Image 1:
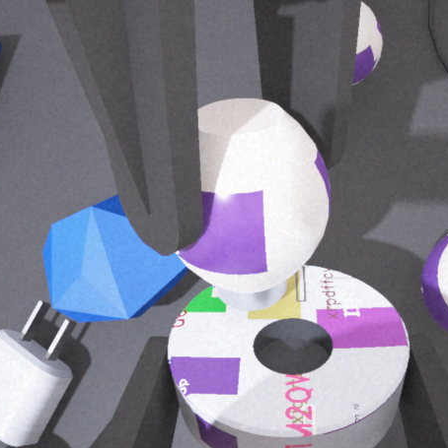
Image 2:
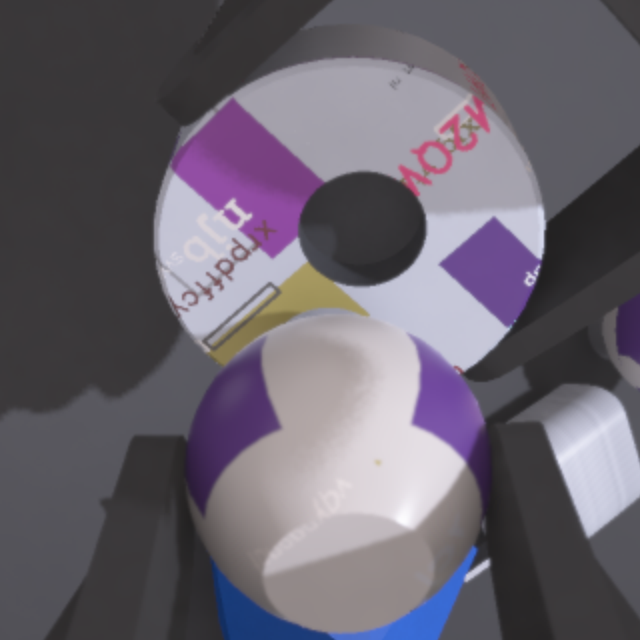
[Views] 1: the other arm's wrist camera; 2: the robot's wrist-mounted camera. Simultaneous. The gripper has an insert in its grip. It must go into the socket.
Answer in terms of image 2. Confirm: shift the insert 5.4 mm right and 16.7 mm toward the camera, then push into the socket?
No. Swing the insert's rear end 3 degrees left, pivoting on its tip. Then make that move, and push it straight in.
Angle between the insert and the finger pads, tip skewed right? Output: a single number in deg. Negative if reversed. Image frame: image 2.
-2
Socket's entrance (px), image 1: x=292, y=345
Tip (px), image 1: x=251, y=287
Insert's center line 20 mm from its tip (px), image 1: x=244, y=212
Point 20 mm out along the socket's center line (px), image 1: x=292, y=267
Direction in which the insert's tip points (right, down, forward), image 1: [0.05, 0.85, 0.53]
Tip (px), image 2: x=326, y=357
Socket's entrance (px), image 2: x=362, y=230
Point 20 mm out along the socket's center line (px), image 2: x=370, y=312
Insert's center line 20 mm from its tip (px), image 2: x=336, y=449
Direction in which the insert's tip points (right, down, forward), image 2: [-0.02, -0.33, 0.94]
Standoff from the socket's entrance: 2.9 mm
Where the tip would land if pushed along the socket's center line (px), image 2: x=326, y=345
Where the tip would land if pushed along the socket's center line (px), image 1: x=252, y=297
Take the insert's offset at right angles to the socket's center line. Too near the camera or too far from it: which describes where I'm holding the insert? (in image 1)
Too far from it.
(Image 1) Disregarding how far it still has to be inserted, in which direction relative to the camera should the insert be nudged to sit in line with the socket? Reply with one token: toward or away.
toward
